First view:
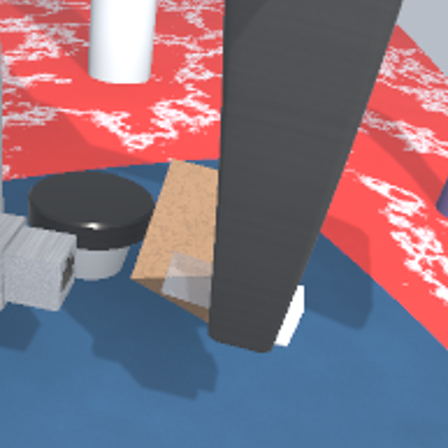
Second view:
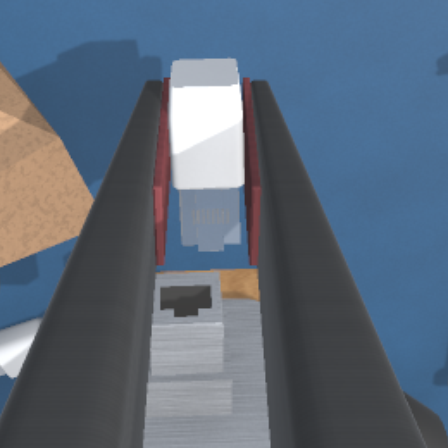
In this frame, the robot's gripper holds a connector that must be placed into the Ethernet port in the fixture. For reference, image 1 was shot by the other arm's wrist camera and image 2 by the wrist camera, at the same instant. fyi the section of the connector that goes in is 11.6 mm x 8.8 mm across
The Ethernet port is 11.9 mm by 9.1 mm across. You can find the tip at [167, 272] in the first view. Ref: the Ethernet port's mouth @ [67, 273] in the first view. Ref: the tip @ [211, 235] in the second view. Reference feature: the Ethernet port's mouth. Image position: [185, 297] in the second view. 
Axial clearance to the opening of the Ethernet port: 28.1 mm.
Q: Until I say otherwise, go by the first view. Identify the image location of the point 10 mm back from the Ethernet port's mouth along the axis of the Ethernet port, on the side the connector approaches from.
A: [102, 280]

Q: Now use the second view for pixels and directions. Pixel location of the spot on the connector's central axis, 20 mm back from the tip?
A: [207, 147]

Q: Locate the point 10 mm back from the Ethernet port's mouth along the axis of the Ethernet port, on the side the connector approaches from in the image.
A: [185, 265]

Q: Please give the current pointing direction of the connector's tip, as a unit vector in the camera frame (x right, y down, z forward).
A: [0.04, 0.94, 0.34]

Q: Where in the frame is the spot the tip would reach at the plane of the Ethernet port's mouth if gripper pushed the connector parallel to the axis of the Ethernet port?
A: [210, 332]

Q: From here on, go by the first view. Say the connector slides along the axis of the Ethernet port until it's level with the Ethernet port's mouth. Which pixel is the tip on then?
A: [63, 250]

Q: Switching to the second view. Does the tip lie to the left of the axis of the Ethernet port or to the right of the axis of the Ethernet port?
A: Right

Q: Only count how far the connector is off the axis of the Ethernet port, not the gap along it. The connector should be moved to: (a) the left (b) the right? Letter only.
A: a

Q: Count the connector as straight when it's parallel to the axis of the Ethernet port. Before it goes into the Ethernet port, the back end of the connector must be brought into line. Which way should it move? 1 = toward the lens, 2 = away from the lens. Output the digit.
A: 1

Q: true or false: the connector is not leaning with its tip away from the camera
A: true

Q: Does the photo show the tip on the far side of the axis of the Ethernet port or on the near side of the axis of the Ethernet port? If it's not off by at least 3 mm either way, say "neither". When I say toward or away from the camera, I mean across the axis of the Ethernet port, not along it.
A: Near side

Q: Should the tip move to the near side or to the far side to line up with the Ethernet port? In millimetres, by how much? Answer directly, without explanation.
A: 10.2 mm to the far side
